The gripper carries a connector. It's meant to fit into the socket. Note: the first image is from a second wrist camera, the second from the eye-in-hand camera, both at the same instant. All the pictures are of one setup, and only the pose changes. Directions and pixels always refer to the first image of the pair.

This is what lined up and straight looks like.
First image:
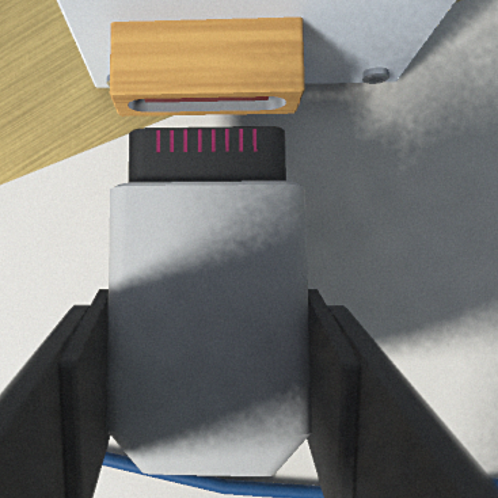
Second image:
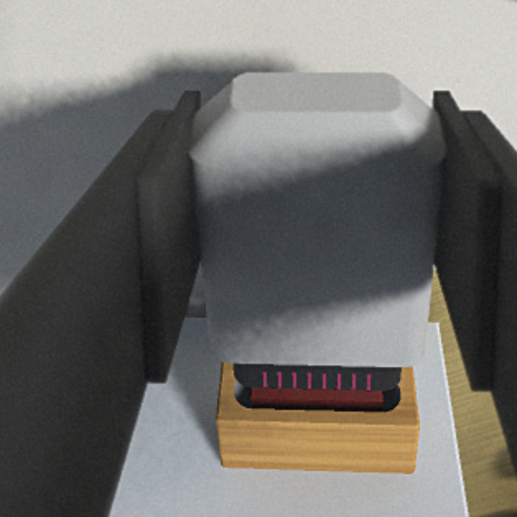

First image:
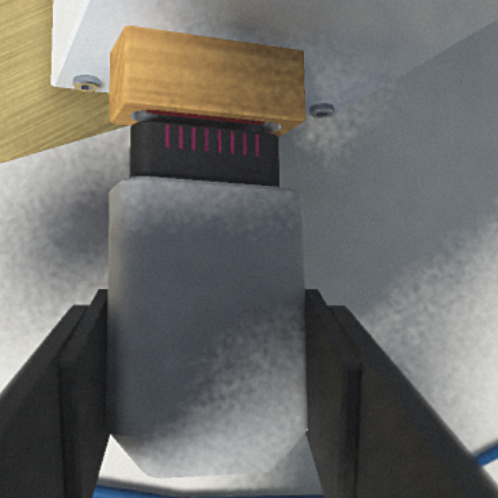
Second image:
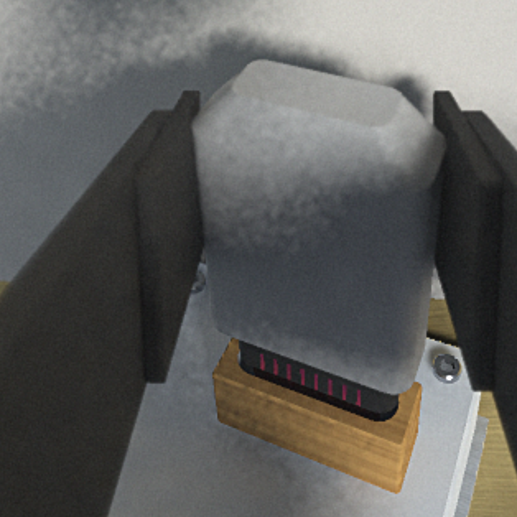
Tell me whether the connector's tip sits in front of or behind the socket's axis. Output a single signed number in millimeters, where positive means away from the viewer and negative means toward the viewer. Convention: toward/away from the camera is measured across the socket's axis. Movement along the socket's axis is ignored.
0
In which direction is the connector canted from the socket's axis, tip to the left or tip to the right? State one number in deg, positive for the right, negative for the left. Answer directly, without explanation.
0
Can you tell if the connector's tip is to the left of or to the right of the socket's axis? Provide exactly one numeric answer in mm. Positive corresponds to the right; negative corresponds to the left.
0
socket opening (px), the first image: [207, 122]
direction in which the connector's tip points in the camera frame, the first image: [0.01, -0.99, 0.15]
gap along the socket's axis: 2 mm

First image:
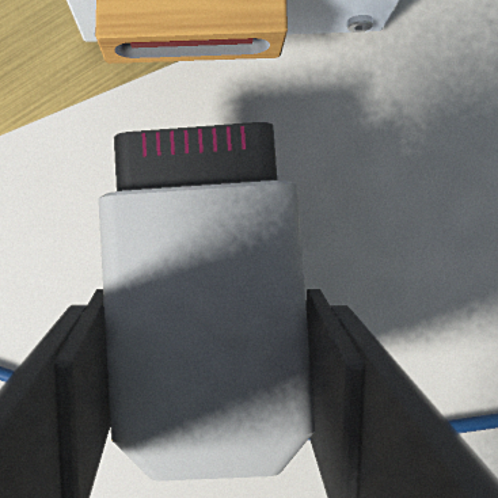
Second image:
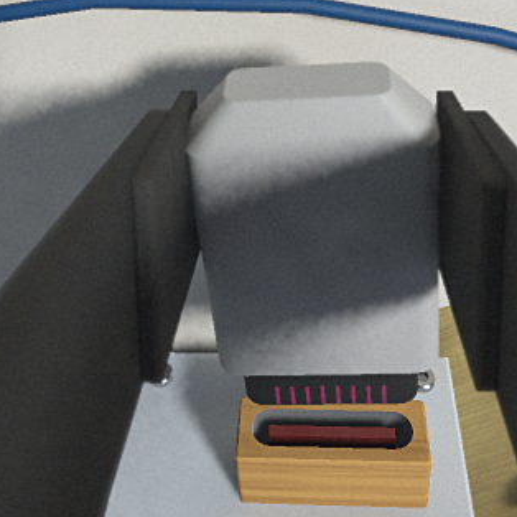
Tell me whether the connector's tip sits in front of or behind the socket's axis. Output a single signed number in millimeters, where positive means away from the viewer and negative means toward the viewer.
-3
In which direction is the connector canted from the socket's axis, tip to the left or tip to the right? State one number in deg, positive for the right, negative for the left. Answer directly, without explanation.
-3
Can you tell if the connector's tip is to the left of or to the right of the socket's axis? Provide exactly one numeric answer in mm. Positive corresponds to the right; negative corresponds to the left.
0
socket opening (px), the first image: [191, 48]
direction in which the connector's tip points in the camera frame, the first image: [-0.06, -1.00, 0.07]
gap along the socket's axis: 15 mm

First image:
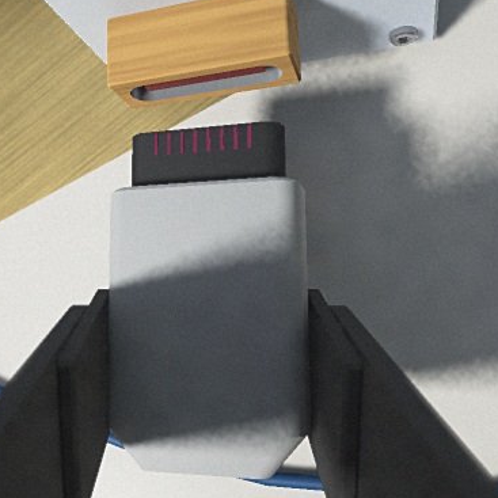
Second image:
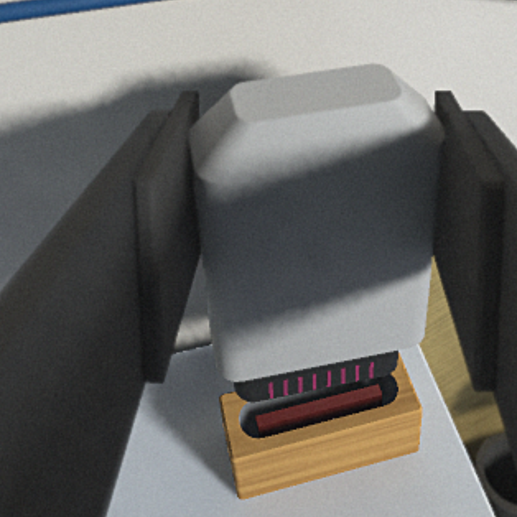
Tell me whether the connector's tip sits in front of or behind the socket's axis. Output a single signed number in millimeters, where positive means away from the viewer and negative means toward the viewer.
0
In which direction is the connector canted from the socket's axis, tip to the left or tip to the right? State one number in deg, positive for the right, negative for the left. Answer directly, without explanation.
1
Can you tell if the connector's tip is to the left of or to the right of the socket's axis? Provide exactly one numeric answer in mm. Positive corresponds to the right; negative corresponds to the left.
0
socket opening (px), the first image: [203, 84]
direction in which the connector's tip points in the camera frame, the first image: [0.01, -0.99, 0.15]
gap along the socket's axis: 8 mm
